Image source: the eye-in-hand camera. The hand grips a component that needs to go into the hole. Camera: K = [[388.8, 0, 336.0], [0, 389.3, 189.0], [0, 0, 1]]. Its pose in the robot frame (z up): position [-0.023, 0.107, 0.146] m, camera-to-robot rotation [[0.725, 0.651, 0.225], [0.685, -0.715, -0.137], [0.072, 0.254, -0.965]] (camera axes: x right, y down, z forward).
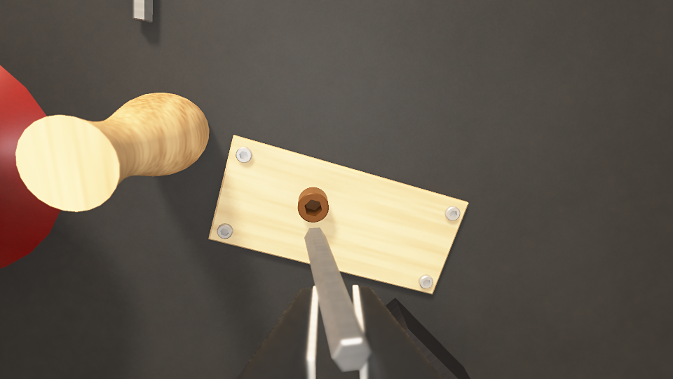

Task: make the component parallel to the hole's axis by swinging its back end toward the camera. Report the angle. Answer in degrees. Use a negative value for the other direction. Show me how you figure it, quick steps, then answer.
If it were straight, the component would be seen about 22° from end-on
It's seen about 20° from end-on
Its back end leans 22 - 20 = 2° toward the camera, so its leading end points away from the camera
Answer: -2
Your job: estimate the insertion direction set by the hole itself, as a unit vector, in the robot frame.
[0.00, 0.00, -1.00]
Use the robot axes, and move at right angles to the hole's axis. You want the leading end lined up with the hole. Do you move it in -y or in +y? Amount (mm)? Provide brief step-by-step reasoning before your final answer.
Move right ≈ 0.0 mm, along [0.71, 0.71, 0.00]
Move away from the camera ≈ 0.0 mm, along [0.71, -0.71, 0.00]
y: 0.0 × 0.71 + 0.0 × -0.71 = 0.0 mm
Answer: 0.0 mm
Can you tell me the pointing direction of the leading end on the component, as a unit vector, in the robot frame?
[-0.04, -0.09, -1.00]
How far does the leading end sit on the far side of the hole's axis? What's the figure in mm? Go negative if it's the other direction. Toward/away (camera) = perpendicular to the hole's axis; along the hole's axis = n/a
0.0
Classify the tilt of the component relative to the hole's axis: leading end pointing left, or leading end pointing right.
left
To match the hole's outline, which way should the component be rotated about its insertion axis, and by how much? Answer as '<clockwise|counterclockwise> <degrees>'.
clockwise 18
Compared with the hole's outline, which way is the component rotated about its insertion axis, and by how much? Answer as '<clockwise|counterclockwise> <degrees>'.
counterclockwise 18
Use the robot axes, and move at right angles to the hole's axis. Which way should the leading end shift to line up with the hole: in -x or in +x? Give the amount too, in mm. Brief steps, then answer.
Move right ≈ 0.0 mm, along [0.71, 0.71, 0.00]
Move away from the camera ≈ 0.0 mm, along [0.71, -0.71, 0.00]
x: 0.0 × 0.71 + 0.0 × 0.71 = 0.0 mm
Answer: 0.0 mm
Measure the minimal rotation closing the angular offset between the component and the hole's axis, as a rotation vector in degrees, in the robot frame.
[5, -2, 0]
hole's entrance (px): [313, 208]
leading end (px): [314, 236]
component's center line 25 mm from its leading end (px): [325, 272]
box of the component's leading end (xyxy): [304, 227, 324, 245]
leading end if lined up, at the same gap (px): [314, 236]
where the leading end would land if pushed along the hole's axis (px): [313, 208]
